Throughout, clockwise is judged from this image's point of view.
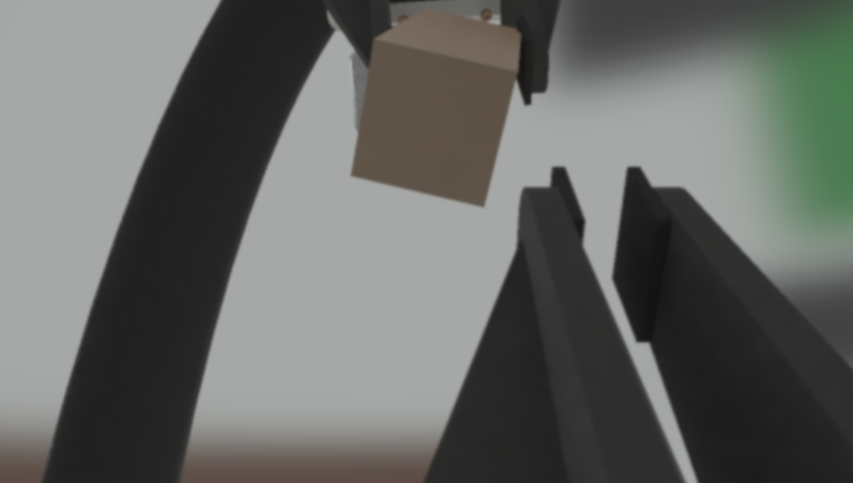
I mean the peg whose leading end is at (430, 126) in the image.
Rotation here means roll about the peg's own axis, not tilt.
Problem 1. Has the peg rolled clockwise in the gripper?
Yes
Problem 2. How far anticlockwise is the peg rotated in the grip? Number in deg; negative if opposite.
-16
